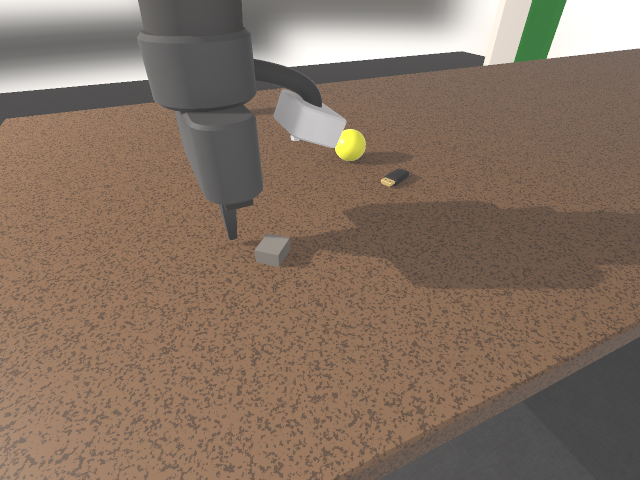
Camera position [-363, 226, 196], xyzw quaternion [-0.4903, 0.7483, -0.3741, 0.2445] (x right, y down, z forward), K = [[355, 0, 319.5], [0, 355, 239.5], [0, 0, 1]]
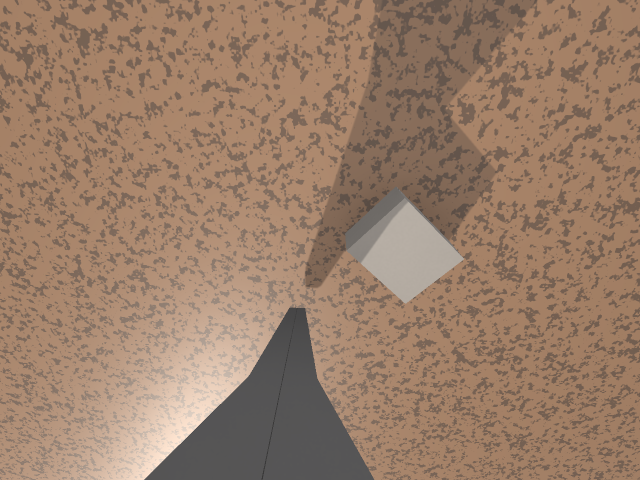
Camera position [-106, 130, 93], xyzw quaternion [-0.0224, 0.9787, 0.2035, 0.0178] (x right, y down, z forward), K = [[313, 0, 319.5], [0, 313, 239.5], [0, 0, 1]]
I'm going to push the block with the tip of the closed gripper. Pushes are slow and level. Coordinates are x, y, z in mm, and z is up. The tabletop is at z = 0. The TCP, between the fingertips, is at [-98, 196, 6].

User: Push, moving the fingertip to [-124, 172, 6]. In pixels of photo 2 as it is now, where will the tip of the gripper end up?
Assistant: [384, 256]

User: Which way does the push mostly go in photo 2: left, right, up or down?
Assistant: right

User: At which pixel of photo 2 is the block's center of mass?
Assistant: [400, 245]

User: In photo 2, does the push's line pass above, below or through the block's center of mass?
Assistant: Through it

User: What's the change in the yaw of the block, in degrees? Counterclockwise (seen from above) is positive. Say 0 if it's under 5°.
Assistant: 0
